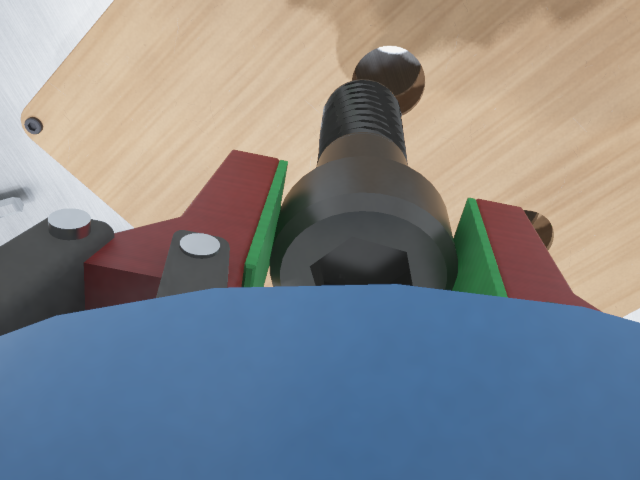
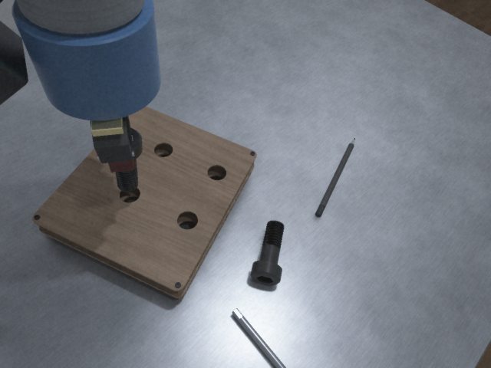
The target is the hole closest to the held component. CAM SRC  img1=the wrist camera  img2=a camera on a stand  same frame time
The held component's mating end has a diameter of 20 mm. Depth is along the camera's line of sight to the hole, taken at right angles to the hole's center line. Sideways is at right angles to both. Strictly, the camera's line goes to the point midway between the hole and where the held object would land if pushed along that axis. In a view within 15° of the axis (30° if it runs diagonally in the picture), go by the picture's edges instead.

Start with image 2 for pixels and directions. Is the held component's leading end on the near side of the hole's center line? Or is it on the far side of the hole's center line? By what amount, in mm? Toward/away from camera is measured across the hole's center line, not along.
6.9 mm to the near side
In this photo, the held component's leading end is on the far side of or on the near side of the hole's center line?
near side
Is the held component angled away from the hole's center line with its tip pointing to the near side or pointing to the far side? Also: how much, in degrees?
2.2° to the near side
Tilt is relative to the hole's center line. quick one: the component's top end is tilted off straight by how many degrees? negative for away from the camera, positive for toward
-2.2°
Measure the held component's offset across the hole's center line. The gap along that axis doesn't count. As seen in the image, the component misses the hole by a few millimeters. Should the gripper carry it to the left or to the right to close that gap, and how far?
To the left, 0.7 mm
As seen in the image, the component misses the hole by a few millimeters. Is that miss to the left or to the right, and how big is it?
To the right, 0.7 mm
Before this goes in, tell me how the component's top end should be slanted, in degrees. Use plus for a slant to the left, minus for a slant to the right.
+4.9°
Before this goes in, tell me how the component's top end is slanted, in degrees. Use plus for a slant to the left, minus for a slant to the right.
-4.9°
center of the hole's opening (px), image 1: (388, 83)
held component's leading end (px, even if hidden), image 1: (361, 115)
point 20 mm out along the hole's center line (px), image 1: (389, 105)
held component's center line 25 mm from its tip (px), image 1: (362, 163)
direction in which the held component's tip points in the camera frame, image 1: [0.05, -0.59, 0.81]
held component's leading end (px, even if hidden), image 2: (127, 184)
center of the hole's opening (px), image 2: (129, 194)
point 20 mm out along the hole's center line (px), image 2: (126, 183)
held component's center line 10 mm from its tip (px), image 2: (127, 178)
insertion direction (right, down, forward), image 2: [-0.11, 0.56, 0.82]
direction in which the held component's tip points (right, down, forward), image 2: [-0.17, 0.61, 0.77]
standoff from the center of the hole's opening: 27.3 mm
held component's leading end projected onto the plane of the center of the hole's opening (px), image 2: (131, 199)
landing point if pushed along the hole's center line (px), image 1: (364, 84)
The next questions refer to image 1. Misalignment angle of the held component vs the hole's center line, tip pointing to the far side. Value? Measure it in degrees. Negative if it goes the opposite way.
-5.0
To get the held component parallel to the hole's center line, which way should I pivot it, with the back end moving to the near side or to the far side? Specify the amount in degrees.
5.0° to the near side
